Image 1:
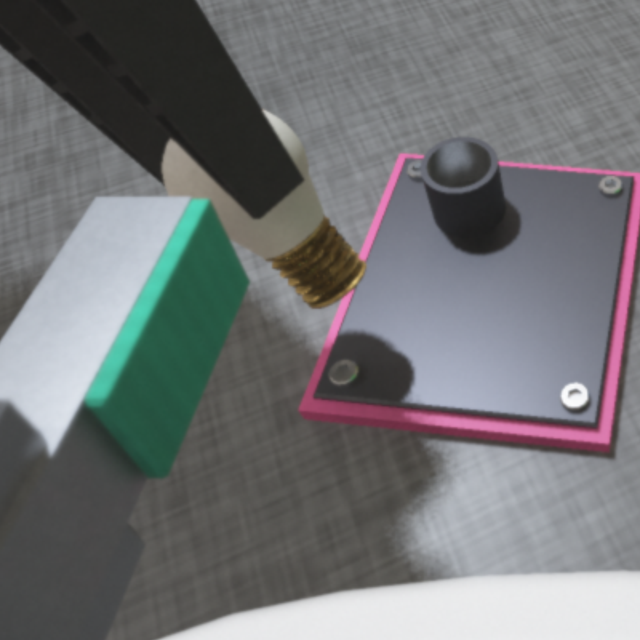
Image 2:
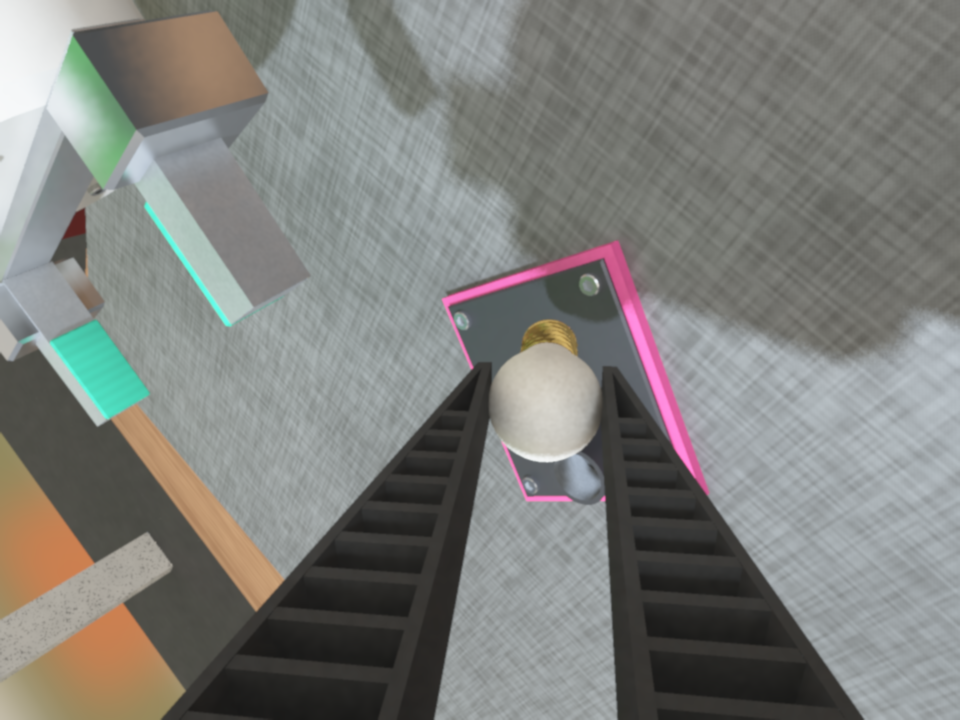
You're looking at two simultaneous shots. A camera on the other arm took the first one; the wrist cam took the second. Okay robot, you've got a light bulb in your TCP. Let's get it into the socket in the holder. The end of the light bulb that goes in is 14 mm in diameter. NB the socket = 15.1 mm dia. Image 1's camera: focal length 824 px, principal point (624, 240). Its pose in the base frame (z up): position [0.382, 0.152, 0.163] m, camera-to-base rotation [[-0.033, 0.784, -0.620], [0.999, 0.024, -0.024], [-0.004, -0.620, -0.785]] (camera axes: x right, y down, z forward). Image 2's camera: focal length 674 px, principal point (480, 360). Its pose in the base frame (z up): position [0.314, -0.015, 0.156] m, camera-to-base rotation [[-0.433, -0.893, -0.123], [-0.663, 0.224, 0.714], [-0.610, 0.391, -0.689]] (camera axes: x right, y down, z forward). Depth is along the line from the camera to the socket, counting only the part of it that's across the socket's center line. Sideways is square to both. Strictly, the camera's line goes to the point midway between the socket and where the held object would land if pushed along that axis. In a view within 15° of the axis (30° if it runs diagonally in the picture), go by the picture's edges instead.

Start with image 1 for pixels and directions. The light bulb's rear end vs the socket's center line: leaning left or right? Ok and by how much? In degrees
Left, 18°

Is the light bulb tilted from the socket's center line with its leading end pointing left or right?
Right

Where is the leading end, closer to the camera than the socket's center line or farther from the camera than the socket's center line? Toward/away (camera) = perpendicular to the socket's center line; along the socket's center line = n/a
Closer

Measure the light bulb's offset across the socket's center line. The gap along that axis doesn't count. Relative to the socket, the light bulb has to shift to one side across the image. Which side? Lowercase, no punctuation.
right

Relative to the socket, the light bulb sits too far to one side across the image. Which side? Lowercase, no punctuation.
left

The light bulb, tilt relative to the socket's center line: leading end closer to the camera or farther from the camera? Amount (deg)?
Closer, 25°

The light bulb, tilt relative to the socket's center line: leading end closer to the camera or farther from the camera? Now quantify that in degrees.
Closer, 25°
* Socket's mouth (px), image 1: (459, 164)
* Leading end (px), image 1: (338, 285)
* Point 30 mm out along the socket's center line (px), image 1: (435, 63)
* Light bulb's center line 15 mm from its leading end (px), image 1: (289, 229)
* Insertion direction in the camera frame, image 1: [0.00, 0.62, 0.78]
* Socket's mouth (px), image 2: (576, 476)
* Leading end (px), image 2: (549, 343)
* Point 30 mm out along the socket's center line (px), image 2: (515, 538)
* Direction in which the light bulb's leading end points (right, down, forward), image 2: [0.12, -0.46, 0.88]
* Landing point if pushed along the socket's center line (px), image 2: (562, 334)
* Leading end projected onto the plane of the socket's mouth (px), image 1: (346, 303)

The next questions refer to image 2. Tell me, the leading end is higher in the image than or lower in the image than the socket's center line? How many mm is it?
Higher, 31 mm

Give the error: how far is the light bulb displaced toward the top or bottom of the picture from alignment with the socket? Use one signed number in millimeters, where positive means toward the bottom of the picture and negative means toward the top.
-31 mm
